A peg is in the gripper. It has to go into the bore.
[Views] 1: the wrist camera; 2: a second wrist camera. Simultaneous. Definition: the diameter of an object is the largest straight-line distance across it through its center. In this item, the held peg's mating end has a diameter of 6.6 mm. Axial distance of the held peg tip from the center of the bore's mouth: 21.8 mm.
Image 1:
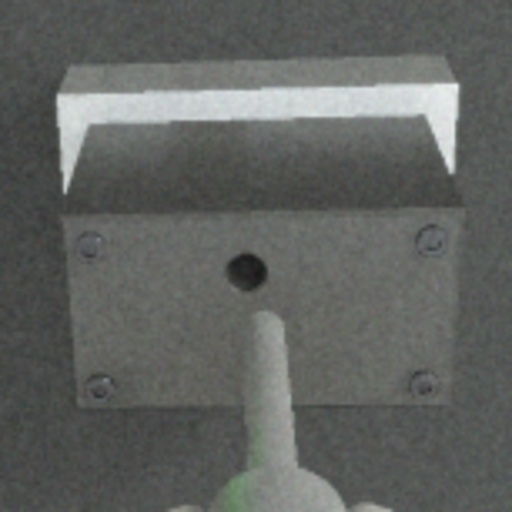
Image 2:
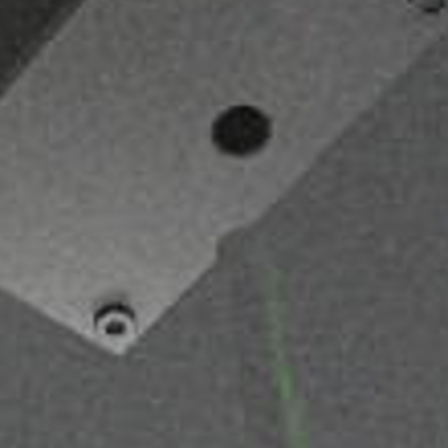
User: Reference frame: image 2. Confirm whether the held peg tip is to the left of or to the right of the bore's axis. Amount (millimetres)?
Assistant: Left, 3 mm
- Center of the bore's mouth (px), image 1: (245, 273)
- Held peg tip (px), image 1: (263, 329)
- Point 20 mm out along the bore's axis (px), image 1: (246, 321)
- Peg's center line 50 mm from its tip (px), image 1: (274, 494)
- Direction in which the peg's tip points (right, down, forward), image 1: [0.05, -0.47, 0.88]
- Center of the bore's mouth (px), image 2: (241, 131)
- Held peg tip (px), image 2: (243, 250)
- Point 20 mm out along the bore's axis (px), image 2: (262, 227)
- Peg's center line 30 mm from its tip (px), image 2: (274, 426)
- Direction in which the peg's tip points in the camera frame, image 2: [-0.05, -0.67, 0.74]
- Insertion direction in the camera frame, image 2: [-0.06, -0.66, 0.75]
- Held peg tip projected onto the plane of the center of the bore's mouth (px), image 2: (223, 144)
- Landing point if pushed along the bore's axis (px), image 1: (261, 276)
